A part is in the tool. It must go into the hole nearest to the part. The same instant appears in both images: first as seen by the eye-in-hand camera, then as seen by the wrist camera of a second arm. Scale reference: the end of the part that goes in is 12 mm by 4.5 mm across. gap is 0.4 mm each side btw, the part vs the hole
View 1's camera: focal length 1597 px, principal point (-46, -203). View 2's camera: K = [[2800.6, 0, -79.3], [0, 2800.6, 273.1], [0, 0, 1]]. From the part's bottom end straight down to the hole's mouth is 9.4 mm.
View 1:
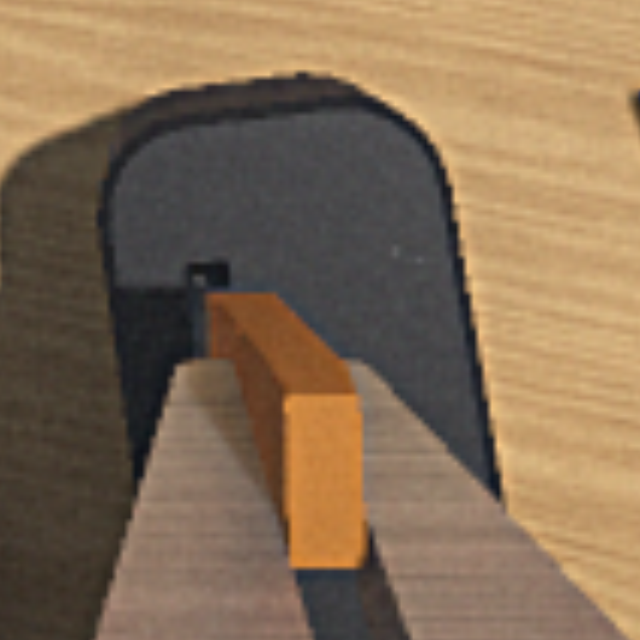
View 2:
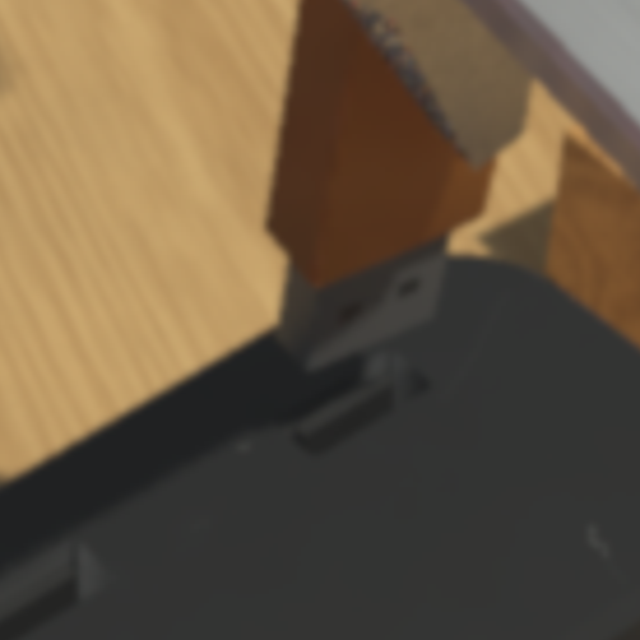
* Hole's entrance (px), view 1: (214, 318)
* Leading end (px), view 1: (222, 344)
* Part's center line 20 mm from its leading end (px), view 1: (256, 390)
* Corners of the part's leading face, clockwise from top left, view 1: (200, 287), (241, 287), (244, 401), (202, 401)
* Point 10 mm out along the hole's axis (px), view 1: (218, 339)
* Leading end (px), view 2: (354, 326)
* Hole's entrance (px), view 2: (352, 402)
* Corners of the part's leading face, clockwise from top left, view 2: (273, 334), (401, 279), (434, 318), (305, 375)
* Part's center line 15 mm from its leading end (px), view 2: (379, 197)
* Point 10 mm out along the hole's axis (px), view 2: (358, 314)
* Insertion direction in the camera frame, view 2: [0.06, 0.72, 0.69]
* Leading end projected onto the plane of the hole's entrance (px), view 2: (348, 409)
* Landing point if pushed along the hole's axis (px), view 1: (218, 324)

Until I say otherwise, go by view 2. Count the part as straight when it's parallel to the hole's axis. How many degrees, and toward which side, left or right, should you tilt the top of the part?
5 degrees, left

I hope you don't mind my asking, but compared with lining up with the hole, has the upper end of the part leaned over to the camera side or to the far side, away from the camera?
Camera side

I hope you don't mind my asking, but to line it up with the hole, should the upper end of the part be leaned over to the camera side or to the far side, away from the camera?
Far side
